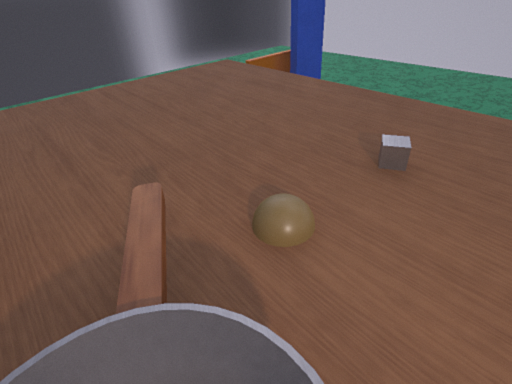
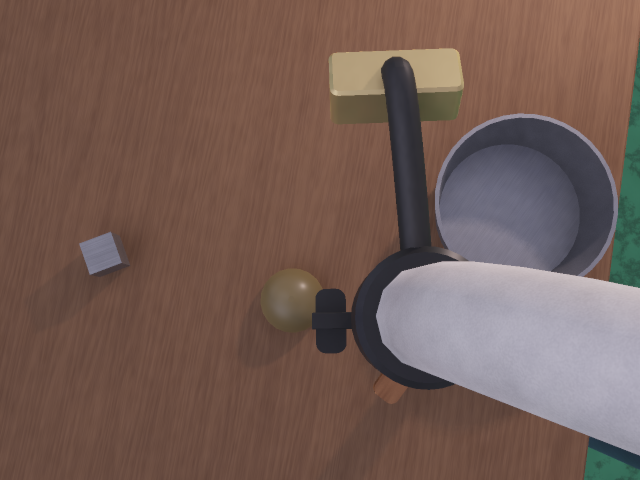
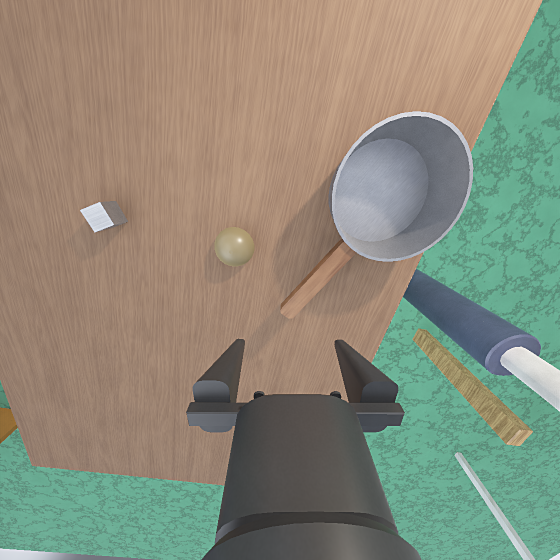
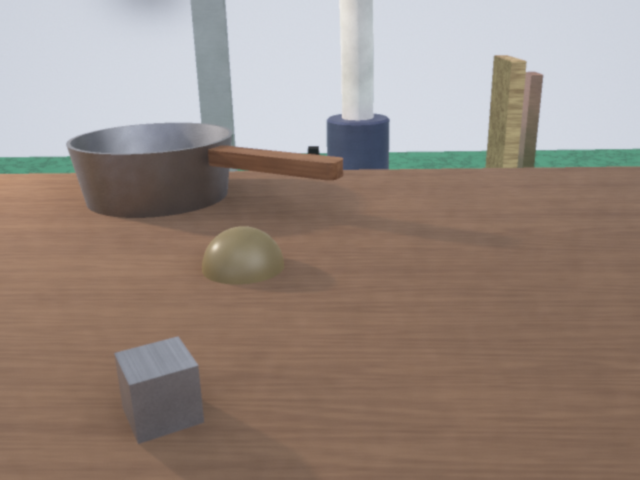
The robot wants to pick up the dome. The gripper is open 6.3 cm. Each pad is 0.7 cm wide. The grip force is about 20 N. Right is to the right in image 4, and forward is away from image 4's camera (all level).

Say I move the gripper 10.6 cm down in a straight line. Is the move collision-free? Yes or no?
Yes
